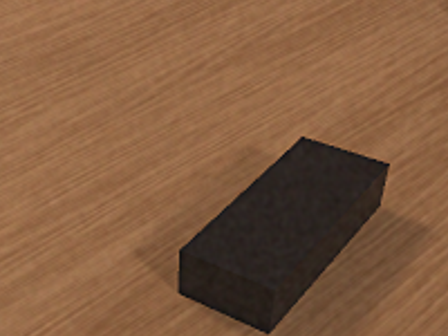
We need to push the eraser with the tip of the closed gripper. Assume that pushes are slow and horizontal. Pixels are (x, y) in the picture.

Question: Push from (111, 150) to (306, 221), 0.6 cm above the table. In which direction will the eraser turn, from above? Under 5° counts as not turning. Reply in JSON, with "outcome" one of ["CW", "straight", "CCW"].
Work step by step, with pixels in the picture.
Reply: In the picture, it goes mostly right.
The center of mass is at (287, 226).
The push's line passes above the center of mass.
Pushing right, above the center of mass, turns it clockwise.
Answer: {"outcome": "CW"}
